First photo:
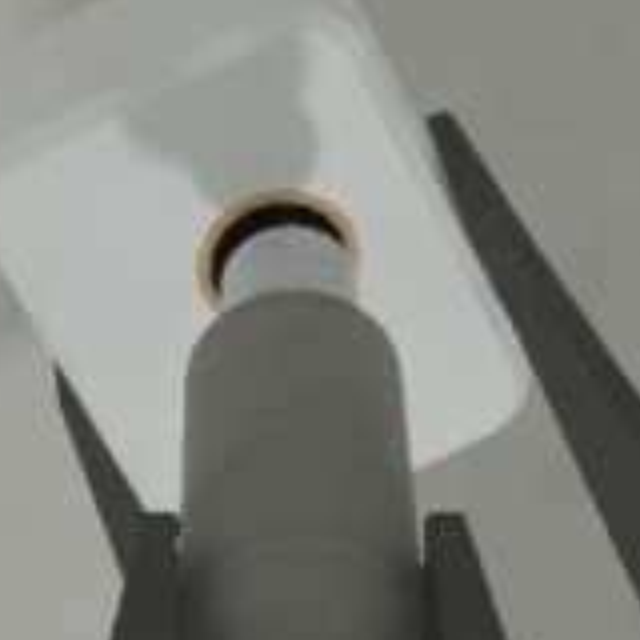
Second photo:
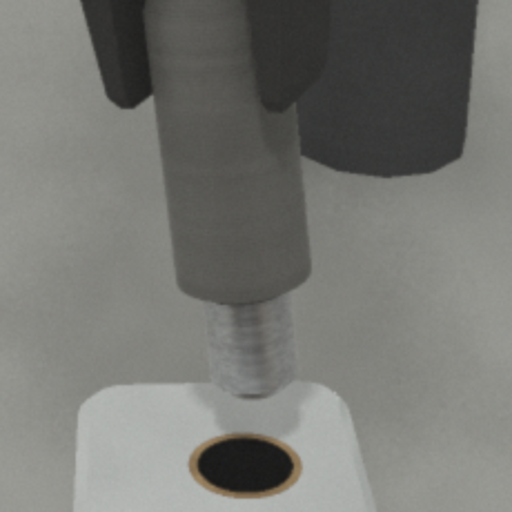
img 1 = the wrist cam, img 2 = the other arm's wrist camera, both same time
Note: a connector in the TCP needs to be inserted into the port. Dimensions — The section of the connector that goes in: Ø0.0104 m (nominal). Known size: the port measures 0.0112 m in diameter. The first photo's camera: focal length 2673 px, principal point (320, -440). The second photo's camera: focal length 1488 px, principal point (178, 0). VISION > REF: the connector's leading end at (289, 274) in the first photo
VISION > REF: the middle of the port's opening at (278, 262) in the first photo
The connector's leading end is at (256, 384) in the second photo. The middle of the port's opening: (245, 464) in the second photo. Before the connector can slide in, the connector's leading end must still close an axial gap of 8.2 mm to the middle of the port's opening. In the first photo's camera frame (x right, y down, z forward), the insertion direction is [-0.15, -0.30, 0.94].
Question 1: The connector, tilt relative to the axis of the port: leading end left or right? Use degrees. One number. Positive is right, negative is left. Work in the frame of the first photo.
7

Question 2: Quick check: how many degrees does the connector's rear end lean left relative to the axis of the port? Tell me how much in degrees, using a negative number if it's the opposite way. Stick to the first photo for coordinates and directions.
7

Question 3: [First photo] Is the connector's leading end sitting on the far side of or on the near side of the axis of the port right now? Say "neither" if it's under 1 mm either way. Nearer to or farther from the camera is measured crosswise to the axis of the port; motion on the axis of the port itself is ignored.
Near side

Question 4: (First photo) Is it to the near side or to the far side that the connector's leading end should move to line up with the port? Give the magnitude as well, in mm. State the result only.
Far side, 4 mm
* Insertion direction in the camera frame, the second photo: [0.00, 0.96, 0.28]
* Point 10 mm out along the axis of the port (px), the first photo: (296, 334)
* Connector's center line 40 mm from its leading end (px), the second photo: (219, 55)
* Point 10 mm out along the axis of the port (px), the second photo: (246, 388)
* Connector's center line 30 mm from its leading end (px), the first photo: (298, 529)
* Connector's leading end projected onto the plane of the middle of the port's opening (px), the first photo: (275, 218)
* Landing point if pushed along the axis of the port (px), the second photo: (255, 445)

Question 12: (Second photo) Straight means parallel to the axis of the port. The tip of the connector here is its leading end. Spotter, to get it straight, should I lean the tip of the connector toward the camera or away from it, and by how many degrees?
Away from the camera, 2°

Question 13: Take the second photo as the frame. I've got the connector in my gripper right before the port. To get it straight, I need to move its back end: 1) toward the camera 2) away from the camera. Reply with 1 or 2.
1

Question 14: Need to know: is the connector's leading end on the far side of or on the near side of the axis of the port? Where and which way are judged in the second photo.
Far side

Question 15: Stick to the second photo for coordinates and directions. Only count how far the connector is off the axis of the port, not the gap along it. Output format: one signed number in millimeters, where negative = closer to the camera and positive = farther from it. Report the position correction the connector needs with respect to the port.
-4
